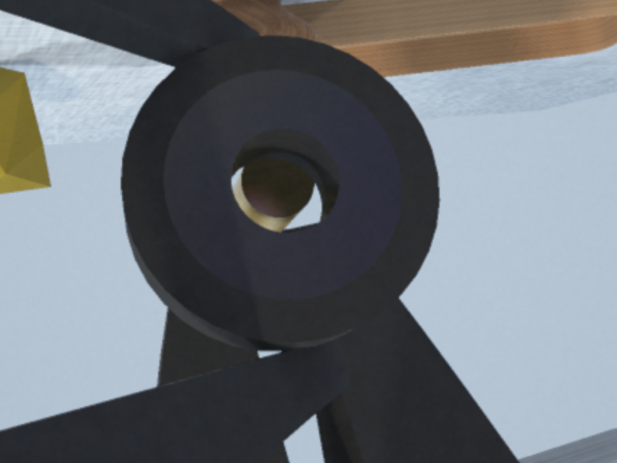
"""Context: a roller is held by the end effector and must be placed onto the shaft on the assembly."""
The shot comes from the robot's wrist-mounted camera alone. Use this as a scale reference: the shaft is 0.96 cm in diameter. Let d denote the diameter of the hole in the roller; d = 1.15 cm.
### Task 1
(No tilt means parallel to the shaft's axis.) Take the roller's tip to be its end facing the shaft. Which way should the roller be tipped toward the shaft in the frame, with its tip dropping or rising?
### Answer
rising

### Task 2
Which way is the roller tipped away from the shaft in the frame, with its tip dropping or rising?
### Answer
dropping

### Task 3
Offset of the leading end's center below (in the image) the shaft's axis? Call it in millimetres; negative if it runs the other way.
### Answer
4.9

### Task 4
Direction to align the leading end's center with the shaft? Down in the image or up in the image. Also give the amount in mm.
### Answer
up, 4.9 mm

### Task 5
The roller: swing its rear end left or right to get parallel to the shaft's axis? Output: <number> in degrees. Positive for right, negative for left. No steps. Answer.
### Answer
1
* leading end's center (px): (273, 204)
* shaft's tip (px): (278, 181)
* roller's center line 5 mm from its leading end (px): (279, 192)
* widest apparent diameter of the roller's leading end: 290 px
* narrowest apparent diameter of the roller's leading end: 275 px
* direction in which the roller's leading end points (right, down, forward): [-0.18, 0.30, 0.94]
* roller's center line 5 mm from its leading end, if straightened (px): (280, 194)
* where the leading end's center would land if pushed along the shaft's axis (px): (263, 218)
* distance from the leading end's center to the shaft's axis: 5.2 mm
